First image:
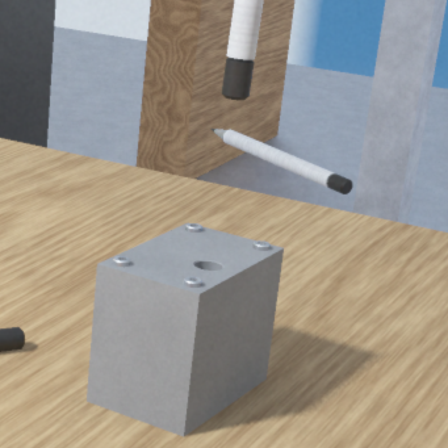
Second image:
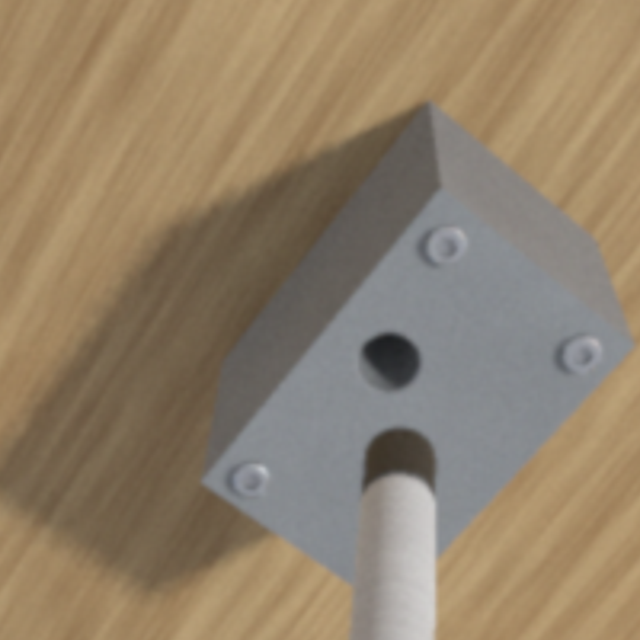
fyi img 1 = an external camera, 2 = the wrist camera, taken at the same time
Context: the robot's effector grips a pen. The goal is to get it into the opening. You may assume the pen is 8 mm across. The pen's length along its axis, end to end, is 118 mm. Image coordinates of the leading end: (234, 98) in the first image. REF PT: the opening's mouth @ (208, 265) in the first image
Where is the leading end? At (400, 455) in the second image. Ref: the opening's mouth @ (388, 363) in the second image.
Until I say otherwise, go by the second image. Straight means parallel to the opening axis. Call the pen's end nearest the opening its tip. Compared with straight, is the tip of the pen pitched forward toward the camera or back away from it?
The tip is pitched forward toward the camera.
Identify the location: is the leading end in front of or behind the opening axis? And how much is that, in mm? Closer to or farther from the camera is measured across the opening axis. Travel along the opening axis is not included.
11.8 mm in front
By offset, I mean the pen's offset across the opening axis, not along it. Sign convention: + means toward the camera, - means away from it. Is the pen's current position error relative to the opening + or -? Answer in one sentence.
The error is +.
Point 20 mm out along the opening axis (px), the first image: (215, 204)
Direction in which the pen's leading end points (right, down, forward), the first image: [-0.09, 0.94, 0.33]
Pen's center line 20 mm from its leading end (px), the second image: (395, 548)
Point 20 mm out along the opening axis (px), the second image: (390, 420)
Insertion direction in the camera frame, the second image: [0.00, -0.56, 0.83]
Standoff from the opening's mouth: 56.0 mm
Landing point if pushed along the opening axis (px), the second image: (391, 283)
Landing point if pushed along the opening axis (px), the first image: (214, 278)
